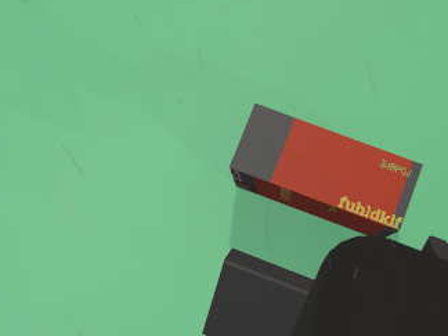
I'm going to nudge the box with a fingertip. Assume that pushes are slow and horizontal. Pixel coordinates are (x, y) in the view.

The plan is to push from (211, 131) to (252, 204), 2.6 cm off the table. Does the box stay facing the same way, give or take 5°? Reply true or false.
false
